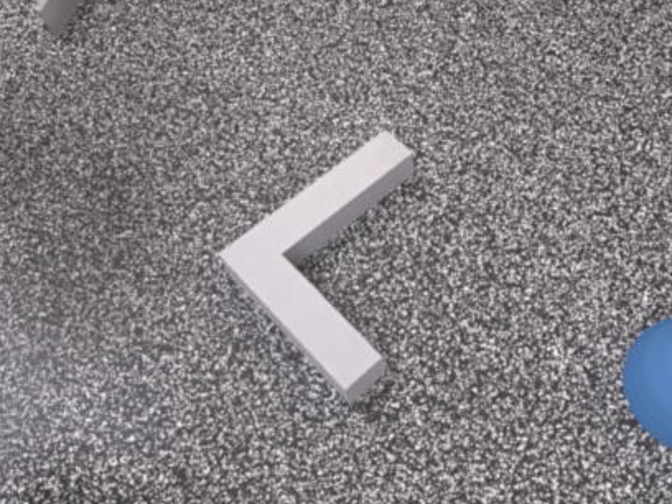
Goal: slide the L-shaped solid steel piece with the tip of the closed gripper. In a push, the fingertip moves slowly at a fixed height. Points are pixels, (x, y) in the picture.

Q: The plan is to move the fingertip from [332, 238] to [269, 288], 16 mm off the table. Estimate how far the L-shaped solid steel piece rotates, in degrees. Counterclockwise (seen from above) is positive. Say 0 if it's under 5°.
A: 0
